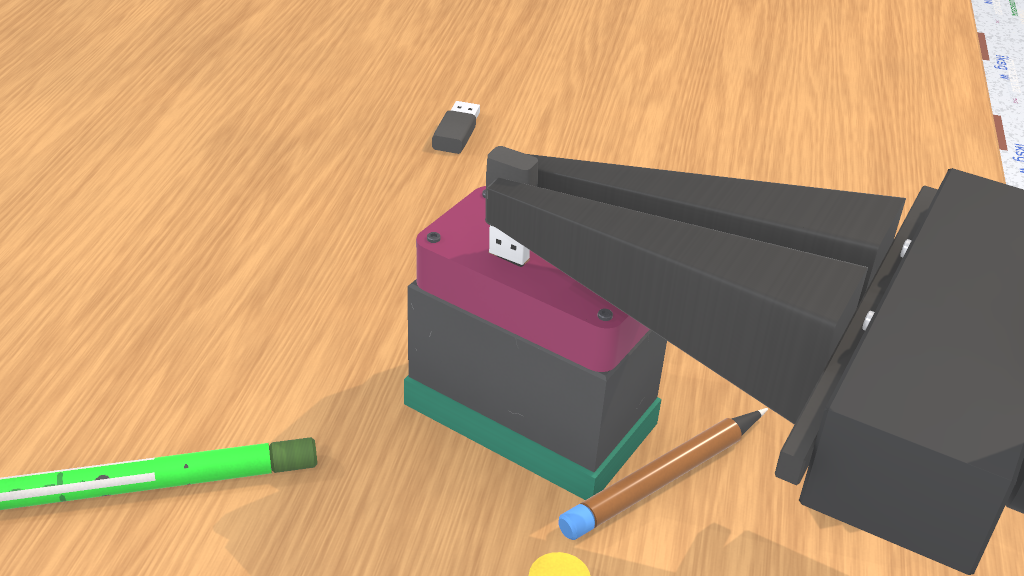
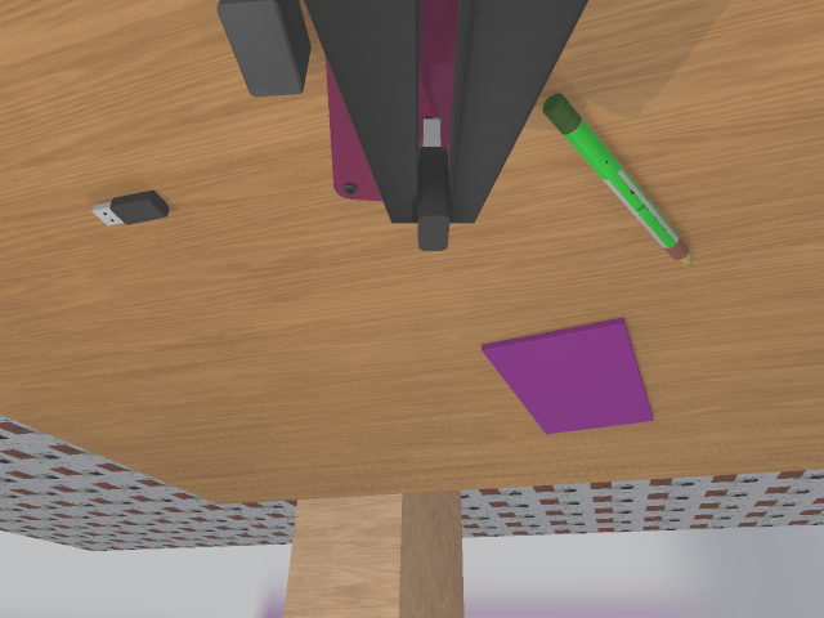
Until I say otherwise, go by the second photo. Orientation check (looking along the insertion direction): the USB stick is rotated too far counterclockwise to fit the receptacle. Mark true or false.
True
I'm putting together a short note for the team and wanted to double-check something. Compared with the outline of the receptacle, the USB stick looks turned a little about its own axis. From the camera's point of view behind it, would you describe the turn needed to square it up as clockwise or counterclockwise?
Clockwise
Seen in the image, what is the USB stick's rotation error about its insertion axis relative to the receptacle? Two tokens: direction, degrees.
anticlockwise 4.0
